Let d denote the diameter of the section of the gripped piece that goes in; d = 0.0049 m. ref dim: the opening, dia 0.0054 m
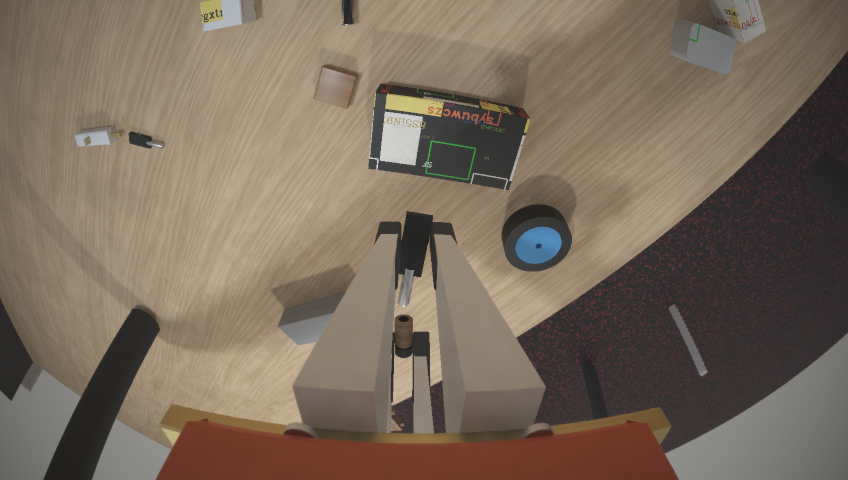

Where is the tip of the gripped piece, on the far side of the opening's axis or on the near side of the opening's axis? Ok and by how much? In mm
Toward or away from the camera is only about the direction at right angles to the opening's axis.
22.0 mm to the near side
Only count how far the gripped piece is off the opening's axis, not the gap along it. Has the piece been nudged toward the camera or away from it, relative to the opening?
Toward it
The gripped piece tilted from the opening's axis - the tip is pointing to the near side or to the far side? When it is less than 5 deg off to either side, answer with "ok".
ok
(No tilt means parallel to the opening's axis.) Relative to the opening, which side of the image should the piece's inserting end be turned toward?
Right
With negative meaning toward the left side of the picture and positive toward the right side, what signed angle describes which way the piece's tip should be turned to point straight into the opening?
+9°
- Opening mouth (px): (403, 319)
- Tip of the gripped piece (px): (403, 303)
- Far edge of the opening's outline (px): (403, 316)
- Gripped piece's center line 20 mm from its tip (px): (410, 262)
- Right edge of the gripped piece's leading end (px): (408, 304)
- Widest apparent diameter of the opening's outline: 11 px
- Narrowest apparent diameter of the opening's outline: 6 px
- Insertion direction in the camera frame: [-0.02, 0.92, 0.38]
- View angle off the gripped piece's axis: 58 deg
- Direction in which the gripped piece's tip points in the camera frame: [-0.17, 0.91, 0.38]
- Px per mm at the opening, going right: 1.9
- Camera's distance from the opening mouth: 18.8 cm
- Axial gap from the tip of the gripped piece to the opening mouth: 23.4 mm
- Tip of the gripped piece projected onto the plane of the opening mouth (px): (403, 345)
